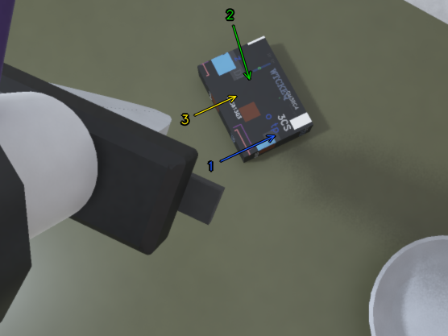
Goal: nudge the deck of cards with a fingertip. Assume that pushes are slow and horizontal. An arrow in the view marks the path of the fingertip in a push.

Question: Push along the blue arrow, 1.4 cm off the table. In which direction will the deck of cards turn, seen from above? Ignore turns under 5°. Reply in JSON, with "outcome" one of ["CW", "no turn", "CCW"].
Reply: {"outcome": "CCW"}
